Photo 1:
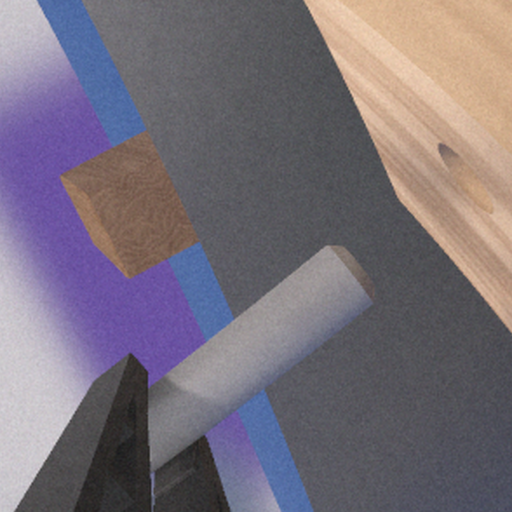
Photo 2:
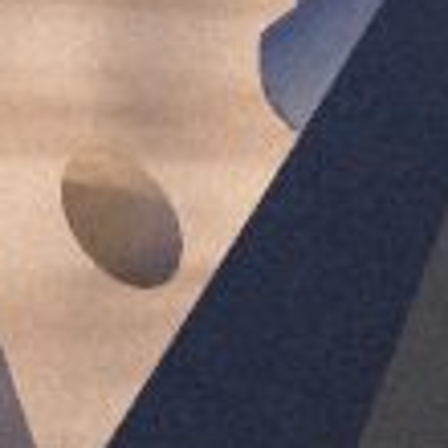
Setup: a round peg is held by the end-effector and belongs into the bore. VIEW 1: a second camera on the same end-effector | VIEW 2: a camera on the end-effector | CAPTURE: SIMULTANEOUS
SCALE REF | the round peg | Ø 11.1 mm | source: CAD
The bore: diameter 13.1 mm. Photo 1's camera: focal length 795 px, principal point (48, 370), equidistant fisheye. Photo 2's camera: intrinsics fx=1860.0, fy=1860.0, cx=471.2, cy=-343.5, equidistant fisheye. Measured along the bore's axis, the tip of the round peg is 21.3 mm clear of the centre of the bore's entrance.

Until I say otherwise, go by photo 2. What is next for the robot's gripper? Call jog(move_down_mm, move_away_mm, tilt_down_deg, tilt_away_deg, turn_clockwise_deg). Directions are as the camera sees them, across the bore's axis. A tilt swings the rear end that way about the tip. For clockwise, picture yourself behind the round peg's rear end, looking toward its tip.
jog(0.4, 0.0, 1, 0, 0)
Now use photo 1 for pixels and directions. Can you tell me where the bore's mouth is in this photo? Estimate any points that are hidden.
(465, 178)
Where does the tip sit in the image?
(359, 266)
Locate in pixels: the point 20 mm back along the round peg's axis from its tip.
(256, 348)
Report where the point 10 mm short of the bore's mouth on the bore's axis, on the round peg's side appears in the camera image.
(416, 218)
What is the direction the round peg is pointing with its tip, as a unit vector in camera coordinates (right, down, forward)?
[0.73, -0.60, -0.33]
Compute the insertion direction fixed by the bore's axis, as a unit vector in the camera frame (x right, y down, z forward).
[0.73, -0.59, -0.33]
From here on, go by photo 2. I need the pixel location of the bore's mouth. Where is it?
(122, 217)
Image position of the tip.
(295, 94)
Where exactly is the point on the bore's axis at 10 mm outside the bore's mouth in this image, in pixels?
(201, 164)
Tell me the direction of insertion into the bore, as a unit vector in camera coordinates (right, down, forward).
[-0.73, 0.58, 0.36]
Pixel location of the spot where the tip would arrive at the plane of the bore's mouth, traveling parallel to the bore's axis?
(120, 213)
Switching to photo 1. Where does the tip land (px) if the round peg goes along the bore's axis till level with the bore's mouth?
(466, 180)
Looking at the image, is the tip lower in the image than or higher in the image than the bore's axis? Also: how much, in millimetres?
lower, 0.3 mm
